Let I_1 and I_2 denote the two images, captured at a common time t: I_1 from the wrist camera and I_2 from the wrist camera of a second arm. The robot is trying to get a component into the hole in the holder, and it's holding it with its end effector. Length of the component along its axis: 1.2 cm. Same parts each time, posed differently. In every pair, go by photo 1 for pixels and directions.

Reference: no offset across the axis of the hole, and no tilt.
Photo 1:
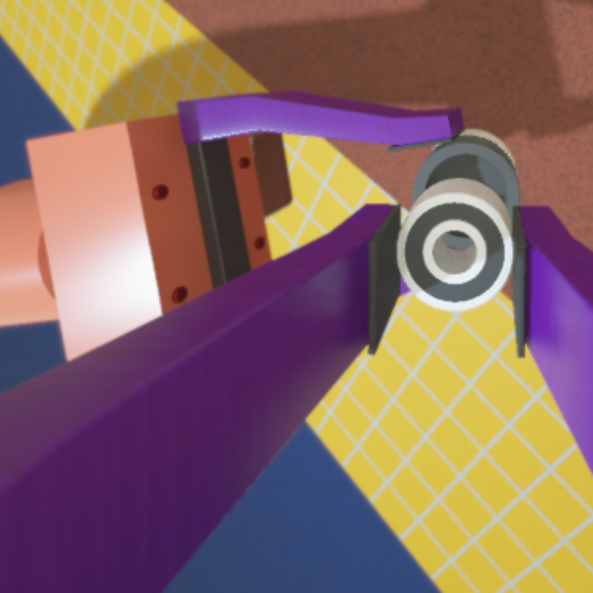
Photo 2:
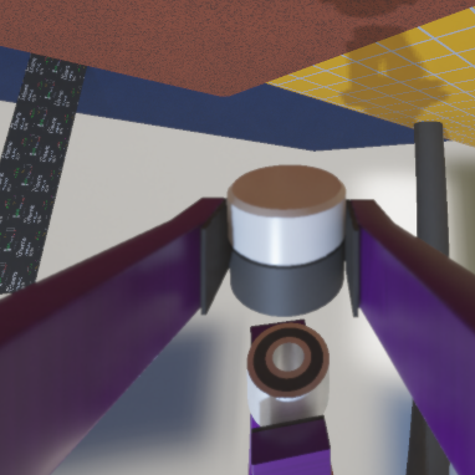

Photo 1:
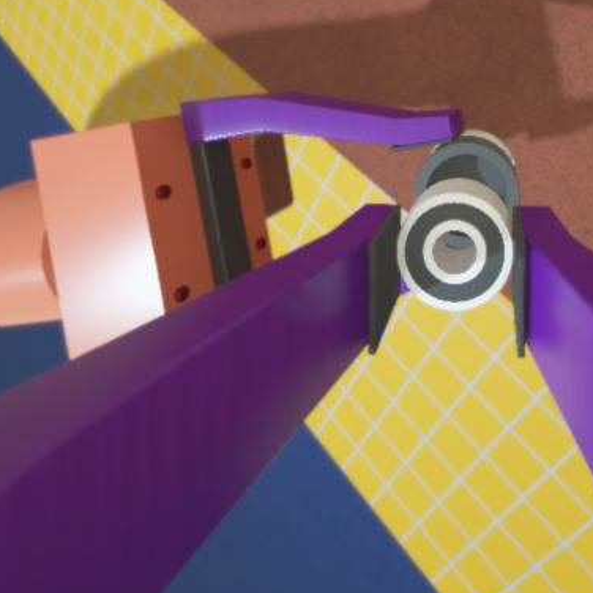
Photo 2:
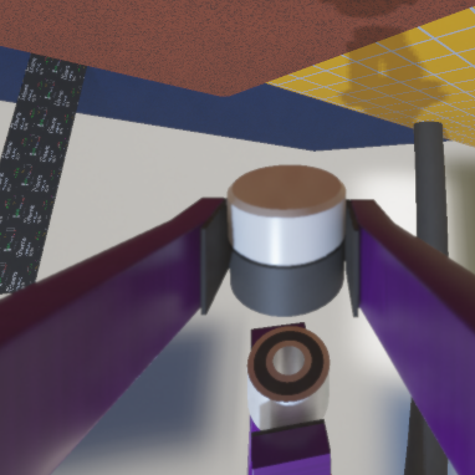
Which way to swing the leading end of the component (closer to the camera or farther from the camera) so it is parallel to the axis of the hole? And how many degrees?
0 deg

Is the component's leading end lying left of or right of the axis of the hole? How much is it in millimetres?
left, 0.1 mm
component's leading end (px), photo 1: (459, 230)
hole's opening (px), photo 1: (466, 195)
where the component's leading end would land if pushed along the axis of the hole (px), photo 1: (466, 195)
